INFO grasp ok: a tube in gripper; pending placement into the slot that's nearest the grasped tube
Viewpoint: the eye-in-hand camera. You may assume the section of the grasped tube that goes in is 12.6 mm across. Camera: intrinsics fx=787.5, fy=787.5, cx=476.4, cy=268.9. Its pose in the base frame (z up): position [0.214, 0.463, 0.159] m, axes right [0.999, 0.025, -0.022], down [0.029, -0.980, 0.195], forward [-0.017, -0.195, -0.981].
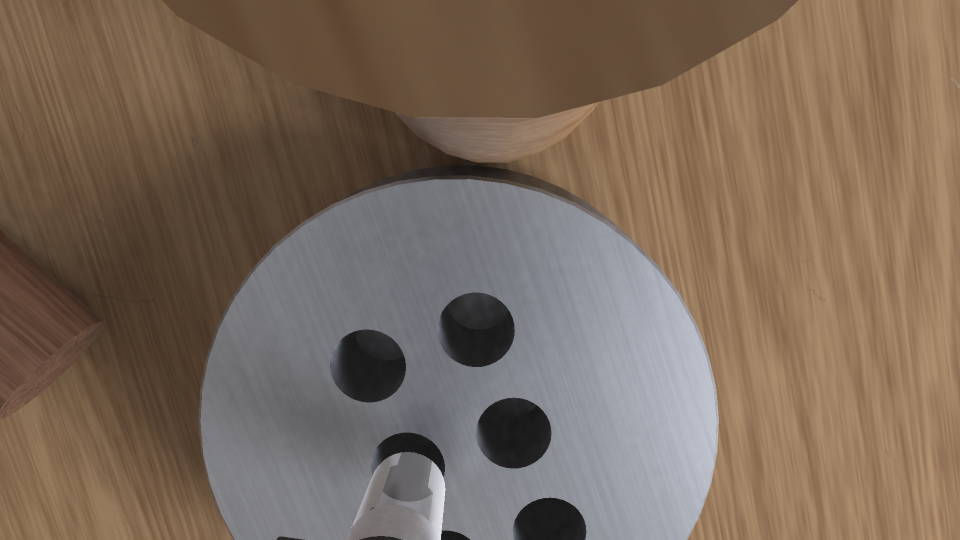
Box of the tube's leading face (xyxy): [374, 454, 441, 520]
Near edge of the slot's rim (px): (415, 433)
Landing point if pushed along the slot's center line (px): (413, 464)

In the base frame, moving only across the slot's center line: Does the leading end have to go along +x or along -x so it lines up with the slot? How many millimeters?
1 mm -x

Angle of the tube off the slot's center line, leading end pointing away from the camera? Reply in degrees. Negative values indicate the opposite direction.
9.0

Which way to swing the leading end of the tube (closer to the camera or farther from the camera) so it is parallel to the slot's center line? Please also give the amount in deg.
9.0 degrees closer

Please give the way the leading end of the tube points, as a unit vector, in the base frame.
[-0.03, -0.15, -0.99]

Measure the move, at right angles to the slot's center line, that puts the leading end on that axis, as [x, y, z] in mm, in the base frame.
[-1.0, -0.5, 0.0]
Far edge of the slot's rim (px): (399, 500)

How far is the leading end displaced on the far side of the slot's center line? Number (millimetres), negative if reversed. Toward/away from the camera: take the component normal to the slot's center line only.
-1
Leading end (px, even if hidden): (408, 487)
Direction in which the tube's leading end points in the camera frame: [-0.01, -0.04, 1.00]

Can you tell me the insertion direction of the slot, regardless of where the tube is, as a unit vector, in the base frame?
[0.00, 0.00, -1.00]
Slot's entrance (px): (407, 467)
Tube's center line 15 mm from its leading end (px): (400, 519)
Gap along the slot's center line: 9 mm
